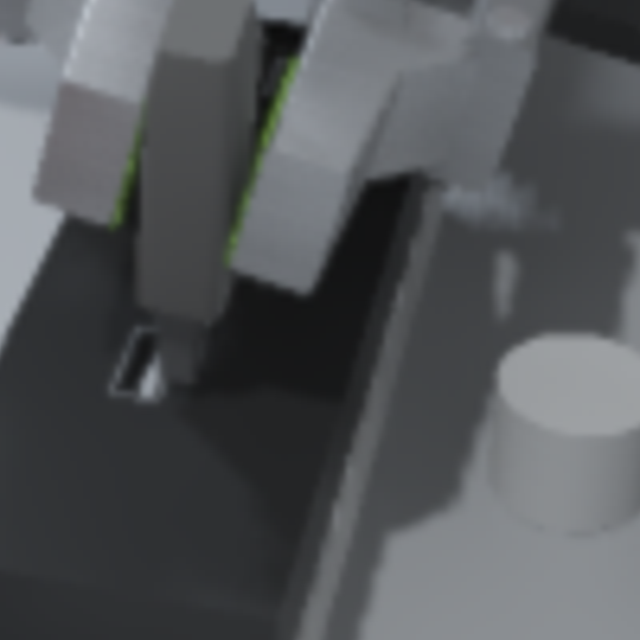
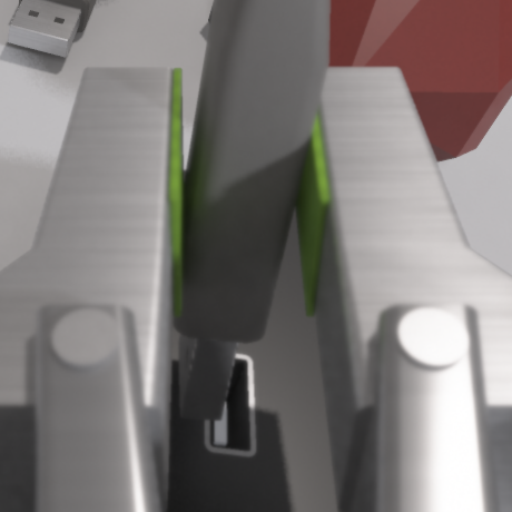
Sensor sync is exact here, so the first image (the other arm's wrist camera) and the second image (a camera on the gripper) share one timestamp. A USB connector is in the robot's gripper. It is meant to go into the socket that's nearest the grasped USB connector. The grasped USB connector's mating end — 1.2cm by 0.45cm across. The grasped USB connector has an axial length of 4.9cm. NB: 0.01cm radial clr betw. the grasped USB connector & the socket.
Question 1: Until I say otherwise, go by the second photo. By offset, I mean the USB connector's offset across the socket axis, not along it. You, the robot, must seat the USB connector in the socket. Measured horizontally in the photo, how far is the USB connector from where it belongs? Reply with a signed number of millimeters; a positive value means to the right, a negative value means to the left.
-4.1 mm
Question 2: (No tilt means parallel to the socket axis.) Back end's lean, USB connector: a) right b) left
b
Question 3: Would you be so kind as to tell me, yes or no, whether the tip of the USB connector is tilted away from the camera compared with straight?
No
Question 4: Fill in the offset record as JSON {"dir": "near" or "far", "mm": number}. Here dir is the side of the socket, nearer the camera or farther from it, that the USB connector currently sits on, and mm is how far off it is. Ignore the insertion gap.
{"dir": "near", "mm": 1.7}
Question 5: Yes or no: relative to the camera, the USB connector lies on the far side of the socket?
No
